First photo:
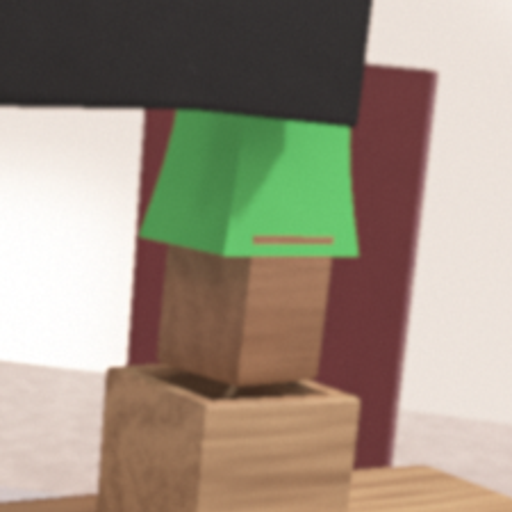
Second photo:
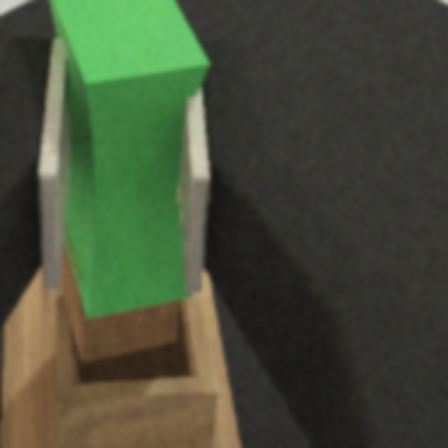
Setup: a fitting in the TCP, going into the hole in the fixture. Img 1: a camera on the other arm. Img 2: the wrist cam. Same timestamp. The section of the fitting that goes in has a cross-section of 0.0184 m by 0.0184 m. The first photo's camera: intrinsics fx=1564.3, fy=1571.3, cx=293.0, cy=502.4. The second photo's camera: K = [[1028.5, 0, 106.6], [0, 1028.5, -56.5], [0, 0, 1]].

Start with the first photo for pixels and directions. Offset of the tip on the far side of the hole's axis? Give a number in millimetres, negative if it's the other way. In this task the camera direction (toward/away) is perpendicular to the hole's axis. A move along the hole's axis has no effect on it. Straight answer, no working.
4
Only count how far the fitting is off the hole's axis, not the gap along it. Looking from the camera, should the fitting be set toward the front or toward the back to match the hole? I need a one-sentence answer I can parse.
It should be set toward the front.
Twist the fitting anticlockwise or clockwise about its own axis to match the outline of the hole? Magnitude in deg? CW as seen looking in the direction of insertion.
Clockwise, 11°
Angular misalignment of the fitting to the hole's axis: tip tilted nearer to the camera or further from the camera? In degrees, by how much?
0°
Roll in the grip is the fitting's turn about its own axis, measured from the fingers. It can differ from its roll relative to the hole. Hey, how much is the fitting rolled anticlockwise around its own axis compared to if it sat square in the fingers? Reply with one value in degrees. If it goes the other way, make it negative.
16
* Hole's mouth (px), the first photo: (231, 381)
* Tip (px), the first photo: (236, 371)
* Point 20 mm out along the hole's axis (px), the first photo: (243, 256)
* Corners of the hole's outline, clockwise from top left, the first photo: (141, 370), (248, 366), (323, 393), (213, 399)
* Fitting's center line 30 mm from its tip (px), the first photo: (257, 183)
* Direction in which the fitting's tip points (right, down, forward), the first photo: [-0.12, 0.96, 0.26]
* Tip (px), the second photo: (116, 315)
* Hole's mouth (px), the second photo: (130, 329)
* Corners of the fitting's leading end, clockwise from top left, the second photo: (63, 288), (147, 272), (173, 342), (83, 362)
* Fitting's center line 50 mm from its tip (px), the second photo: (119, 117)
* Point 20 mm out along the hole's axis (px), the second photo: (132, 258)
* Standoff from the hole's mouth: 1 mm
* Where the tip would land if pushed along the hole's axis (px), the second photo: (116, 318)
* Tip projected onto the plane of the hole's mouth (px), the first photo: (236, 378)
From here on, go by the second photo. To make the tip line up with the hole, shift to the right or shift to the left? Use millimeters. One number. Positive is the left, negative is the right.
-3
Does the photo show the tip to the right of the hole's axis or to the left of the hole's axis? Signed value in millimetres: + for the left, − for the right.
3
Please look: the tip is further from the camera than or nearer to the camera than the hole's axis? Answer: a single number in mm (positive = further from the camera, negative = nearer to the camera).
2
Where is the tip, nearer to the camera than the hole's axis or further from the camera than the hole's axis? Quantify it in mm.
Further, 2 mm
